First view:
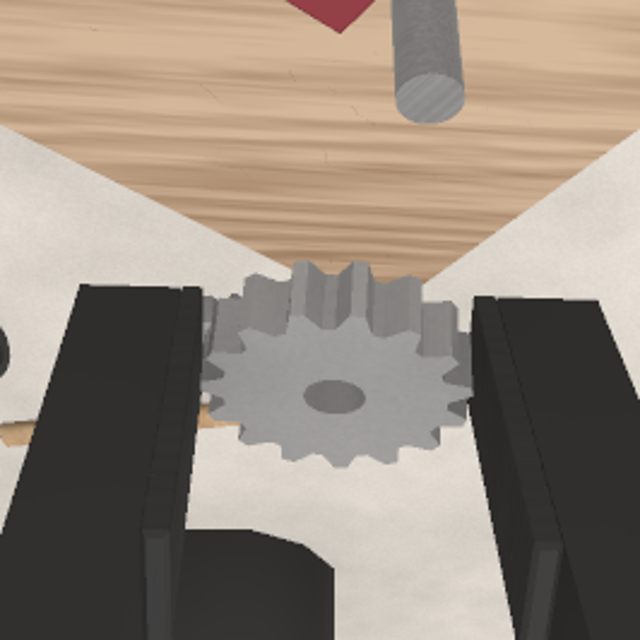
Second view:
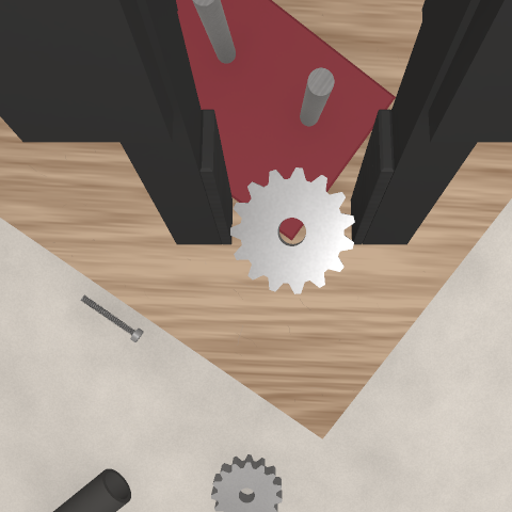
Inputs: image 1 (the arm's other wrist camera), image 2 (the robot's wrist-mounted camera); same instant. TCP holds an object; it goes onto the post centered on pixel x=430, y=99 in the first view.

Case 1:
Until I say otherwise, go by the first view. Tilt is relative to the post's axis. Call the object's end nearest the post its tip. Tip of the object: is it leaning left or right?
Right.
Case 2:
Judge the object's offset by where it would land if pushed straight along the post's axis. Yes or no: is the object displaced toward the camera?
No
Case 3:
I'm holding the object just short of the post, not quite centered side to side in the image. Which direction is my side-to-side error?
Leftward.
